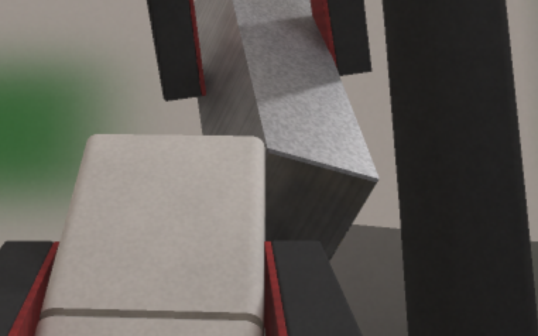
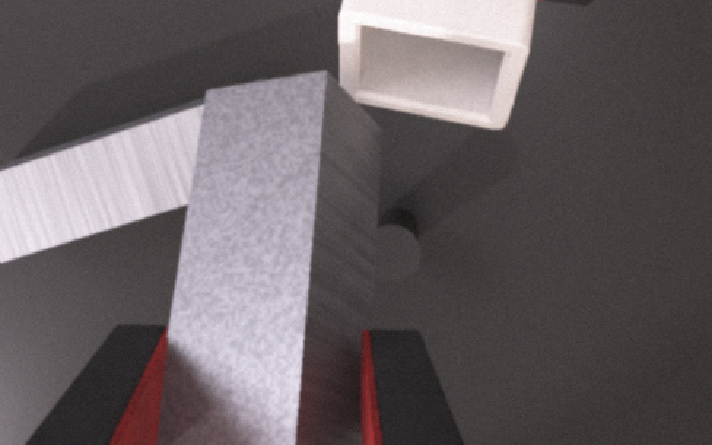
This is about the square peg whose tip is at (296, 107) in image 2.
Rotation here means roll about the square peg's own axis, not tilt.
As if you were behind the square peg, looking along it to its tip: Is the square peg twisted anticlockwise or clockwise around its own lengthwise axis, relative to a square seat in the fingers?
Anticlockwise
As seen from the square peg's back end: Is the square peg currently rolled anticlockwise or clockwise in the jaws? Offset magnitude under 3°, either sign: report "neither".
Anticlockwise
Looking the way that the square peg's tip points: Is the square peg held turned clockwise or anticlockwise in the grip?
Anticlockwise
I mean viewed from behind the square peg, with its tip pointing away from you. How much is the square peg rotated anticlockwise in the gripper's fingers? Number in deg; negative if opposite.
26
